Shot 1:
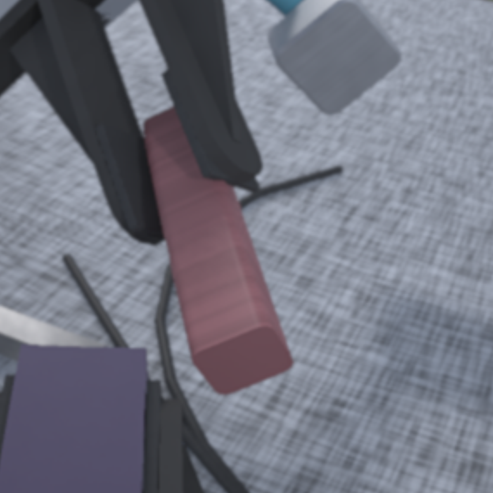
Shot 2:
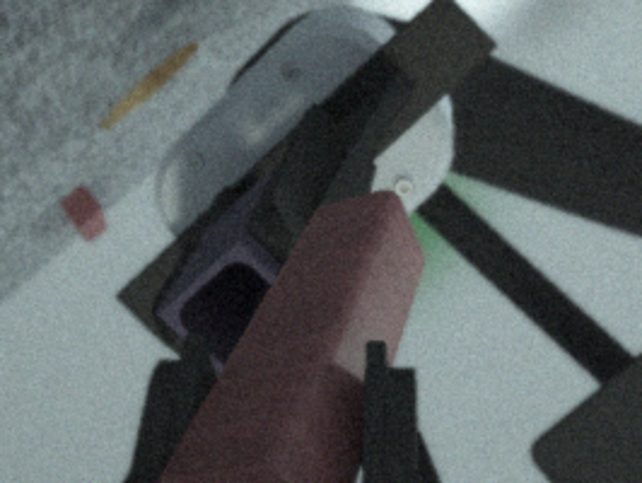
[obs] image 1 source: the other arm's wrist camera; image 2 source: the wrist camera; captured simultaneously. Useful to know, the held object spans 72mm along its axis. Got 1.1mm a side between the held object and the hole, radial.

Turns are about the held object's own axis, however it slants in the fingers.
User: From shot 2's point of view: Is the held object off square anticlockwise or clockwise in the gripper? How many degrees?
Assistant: anticlockwise, 20.5°
